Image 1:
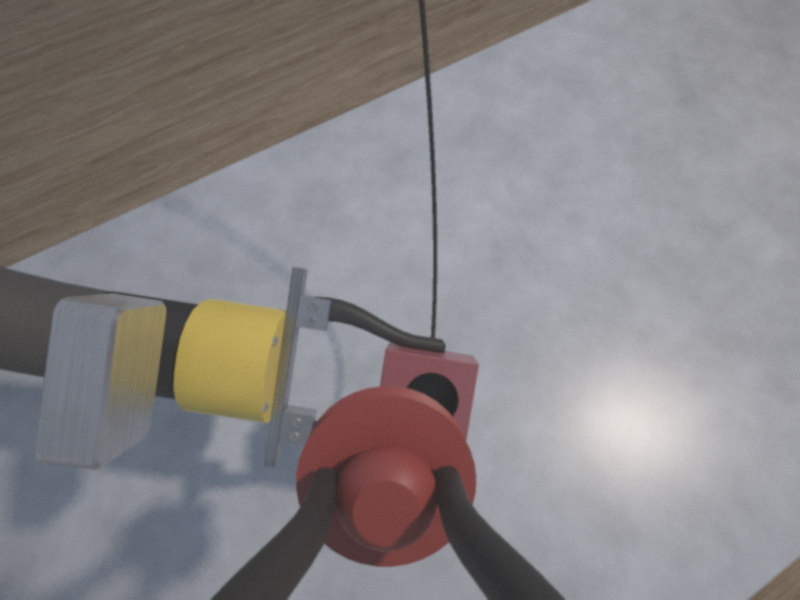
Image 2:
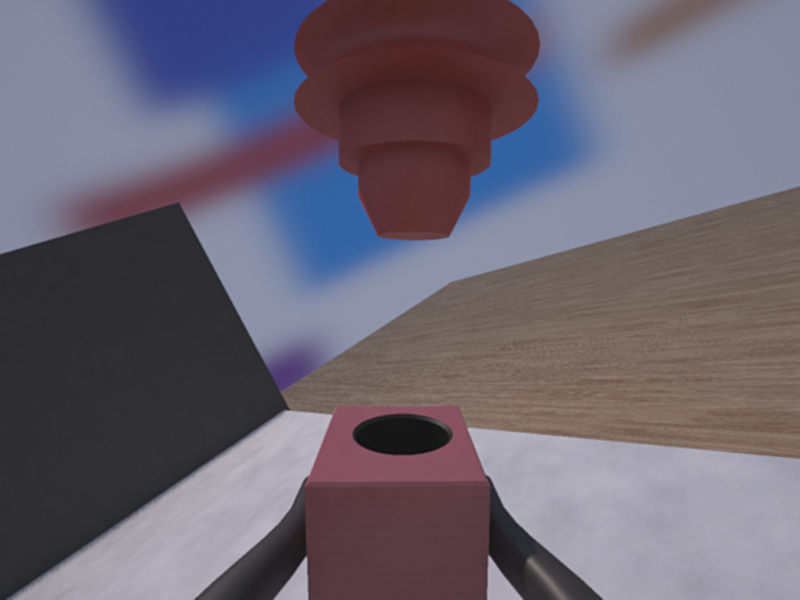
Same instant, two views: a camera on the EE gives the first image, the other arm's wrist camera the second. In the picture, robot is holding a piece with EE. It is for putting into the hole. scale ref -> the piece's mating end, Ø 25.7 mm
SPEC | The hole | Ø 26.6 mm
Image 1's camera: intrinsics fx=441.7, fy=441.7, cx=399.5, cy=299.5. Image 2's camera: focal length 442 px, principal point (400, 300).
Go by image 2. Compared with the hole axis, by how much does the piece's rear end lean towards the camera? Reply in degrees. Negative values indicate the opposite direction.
-5
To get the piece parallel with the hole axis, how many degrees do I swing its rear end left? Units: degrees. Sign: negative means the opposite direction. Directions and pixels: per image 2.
1
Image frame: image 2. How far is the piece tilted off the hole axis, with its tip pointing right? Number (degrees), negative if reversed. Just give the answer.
-1
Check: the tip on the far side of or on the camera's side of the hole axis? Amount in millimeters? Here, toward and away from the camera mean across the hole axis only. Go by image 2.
Camera's side, 17.8 mm
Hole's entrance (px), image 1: (431, 400)
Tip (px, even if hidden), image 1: (386, 434)
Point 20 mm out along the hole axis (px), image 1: (431, 411)
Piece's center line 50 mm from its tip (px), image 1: (386, 501)
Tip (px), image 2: (413, 236)
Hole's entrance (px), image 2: (402, 432)
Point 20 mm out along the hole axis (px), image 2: (402, 363)
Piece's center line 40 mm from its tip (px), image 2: (415, 60)
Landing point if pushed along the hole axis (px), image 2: (413, 462)
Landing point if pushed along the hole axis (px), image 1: (396, 398)
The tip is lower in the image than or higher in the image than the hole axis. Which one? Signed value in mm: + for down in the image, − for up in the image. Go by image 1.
-0.4
